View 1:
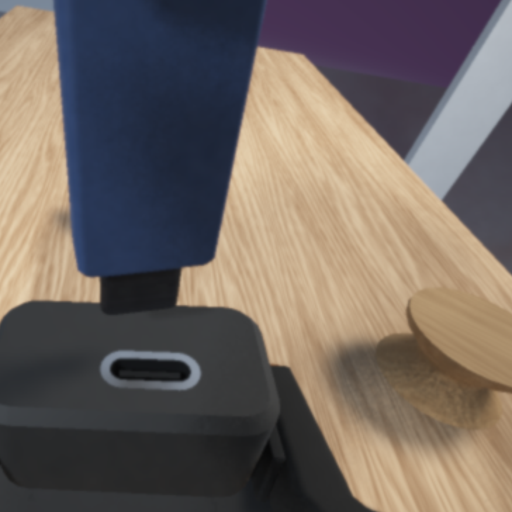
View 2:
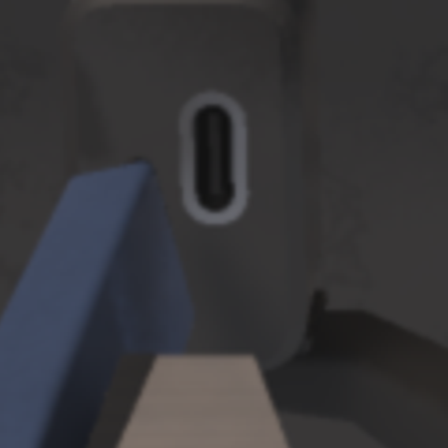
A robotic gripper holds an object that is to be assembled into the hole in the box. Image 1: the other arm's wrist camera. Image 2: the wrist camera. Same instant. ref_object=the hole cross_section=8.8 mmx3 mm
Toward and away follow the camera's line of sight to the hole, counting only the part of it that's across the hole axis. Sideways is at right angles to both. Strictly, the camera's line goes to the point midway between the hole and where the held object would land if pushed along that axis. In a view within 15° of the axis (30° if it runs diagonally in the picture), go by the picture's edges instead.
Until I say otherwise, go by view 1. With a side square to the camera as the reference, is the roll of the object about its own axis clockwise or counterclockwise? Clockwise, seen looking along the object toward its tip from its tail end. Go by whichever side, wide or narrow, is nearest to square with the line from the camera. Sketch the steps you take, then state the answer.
Across its tip, its midline runs from (100,309) to (176,300)
Square to the camera, that would run from (100,303) to (177,307)
So it's rolled about 14° counterclockwise
=> Counterclockwise

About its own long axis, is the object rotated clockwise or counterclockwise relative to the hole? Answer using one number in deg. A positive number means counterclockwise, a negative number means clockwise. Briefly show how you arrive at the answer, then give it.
Across its tip, its midline runs from (100,309) to (176,300)
Matched to the hole, that would run from (100,303) to (177,306)
So it's rolled about 13° counterclockwise
=> 13

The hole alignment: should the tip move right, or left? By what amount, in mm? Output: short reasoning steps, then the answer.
Tip at (139,305), hole at (150,369)
Gap along the axis ≈ 5.8 mm
Pushed straight in, it lands at (137,341)
Its miss has a component of 15.2 px left
Scale that way ≈ 8.96 px/mm
Offset = 15.2 / 8.96 = 1.7 mm
=> Right, 1.7 mm

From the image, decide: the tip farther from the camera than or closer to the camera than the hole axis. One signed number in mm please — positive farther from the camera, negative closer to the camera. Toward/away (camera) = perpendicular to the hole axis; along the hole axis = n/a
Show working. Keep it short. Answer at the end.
View 1: tip at (139,305), hole at (150,369)
View 2: tip at (149,207), hole at (213,158)
Let g be the gap along the axis, d the offset away from view 1's camera, and s the offset to the right in view 1
s ≈ -1.7 mm
In view 1 it looks 6.6 mm out along the axis: 0.62 g + 0.79 d + 0.02 s = 6.6
In view 2 it looks -3.3 mm across the axis (right is positive): -0.96 d - 0.28 s = -3.3
Solving: g = 5.7 mm, d = 3.9 mm
=> 3.9
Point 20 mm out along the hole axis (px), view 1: (165,208)
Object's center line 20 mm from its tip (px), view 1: (149,111)
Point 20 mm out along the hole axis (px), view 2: (174,273)
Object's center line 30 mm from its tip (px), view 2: (68,412)
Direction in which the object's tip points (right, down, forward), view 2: [-0.01, -0.20, 0.98]
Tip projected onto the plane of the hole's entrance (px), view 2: (161,176)

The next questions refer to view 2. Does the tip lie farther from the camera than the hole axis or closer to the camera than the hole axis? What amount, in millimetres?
Farther, 2.8 mm
